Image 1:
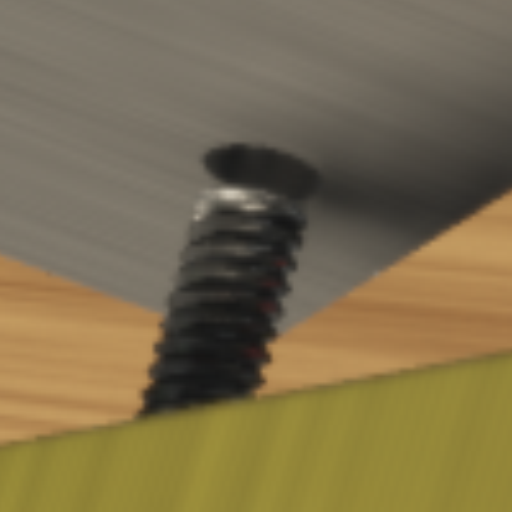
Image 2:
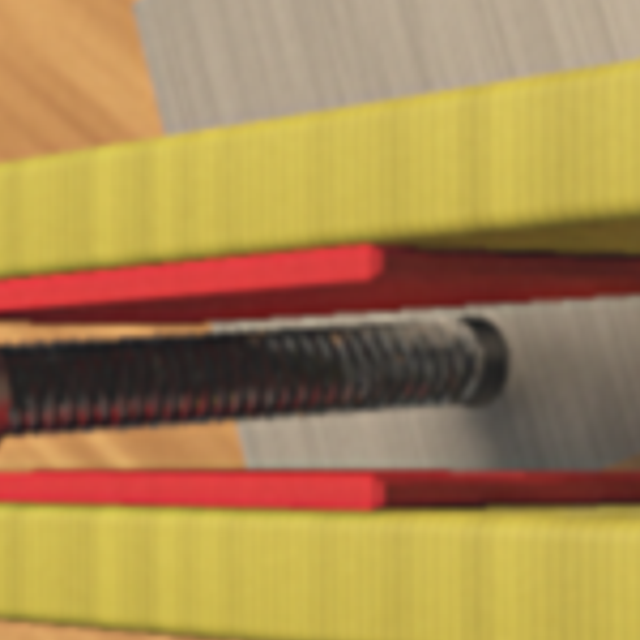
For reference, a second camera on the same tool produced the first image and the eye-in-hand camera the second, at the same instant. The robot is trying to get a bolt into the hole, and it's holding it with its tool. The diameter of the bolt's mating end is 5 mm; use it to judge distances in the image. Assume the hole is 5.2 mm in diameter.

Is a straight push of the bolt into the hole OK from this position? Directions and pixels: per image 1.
Yes. It's lined up and straight, so slide it straight in.
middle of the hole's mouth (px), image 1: (262, 172)
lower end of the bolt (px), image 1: (252, 208)
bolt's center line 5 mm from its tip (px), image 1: (222, 315)
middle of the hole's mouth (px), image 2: (473, 362)
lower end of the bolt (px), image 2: (450, 362)
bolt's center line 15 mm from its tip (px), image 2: (234, 376)
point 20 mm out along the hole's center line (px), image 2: (184, 365)
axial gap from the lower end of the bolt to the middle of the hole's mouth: 1.7 mm
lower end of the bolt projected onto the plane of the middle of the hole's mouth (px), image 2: (473, 362)
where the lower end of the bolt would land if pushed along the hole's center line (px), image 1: (263, 172)
